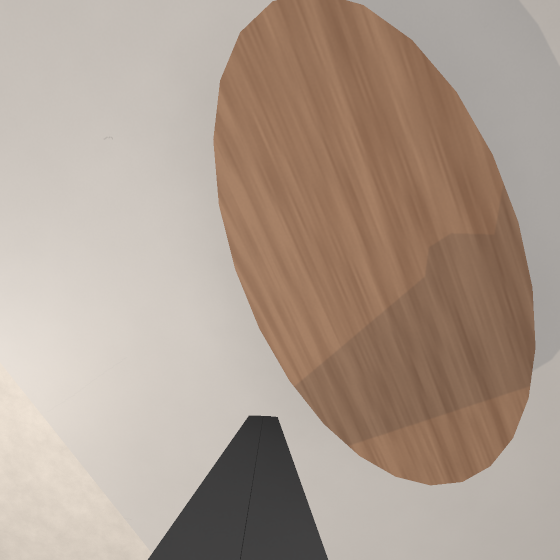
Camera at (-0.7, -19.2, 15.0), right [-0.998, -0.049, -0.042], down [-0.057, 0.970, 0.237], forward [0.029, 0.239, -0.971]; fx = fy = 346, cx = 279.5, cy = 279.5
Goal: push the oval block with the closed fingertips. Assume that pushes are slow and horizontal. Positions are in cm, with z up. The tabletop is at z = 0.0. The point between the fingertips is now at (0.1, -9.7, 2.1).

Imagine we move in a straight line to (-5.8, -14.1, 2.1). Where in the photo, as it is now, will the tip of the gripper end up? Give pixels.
(416, 335)

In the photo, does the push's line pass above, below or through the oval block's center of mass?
Below it

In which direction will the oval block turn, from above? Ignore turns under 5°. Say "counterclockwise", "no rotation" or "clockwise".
counterclockwise

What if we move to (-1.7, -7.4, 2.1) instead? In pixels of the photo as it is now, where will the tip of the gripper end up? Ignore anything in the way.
(302, 470)

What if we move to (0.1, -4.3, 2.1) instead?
(259, 523)

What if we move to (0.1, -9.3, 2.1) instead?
(263, 429)
